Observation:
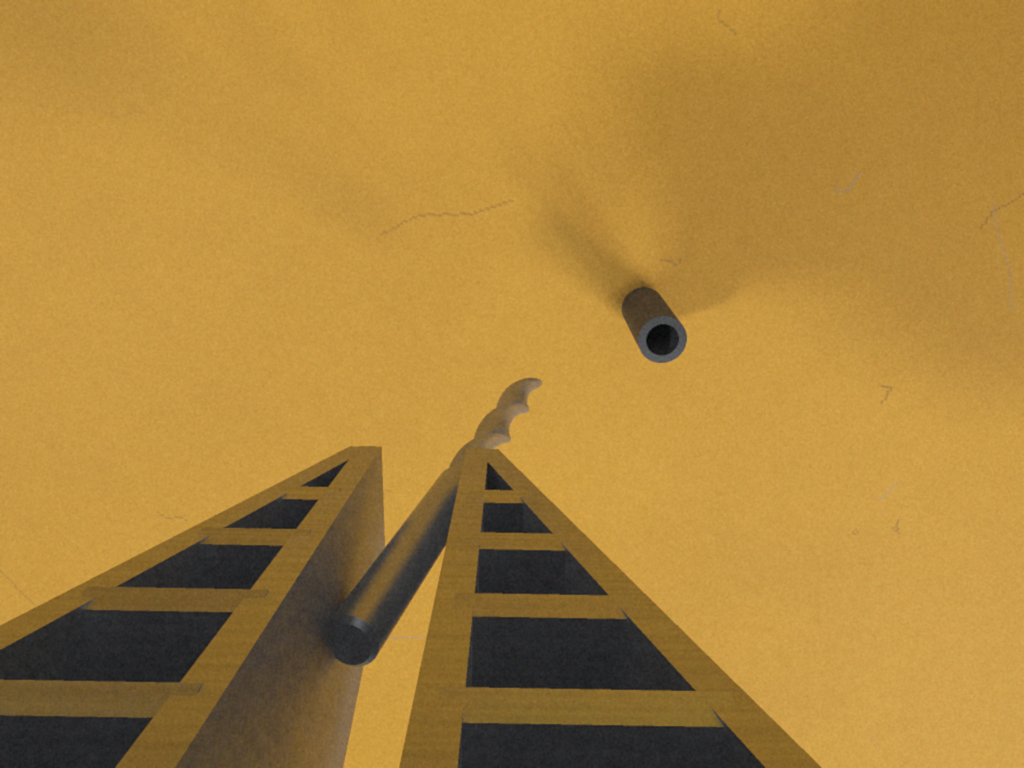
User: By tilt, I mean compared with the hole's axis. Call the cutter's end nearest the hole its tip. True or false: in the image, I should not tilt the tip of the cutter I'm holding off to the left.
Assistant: False

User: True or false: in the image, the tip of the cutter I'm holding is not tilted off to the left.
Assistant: True

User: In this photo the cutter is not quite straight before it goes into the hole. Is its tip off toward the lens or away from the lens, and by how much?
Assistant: Away from the lens, 6°

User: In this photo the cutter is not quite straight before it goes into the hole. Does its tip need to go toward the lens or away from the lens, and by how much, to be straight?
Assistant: Toward the lens, 6°

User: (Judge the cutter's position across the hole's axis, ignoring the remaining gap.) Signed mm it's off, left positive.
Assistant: 21.3 mm

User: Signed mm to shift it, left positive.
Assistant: -21.3 mm

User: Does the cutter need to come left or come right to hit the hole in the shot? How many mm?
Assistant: Right, 21.3 mm
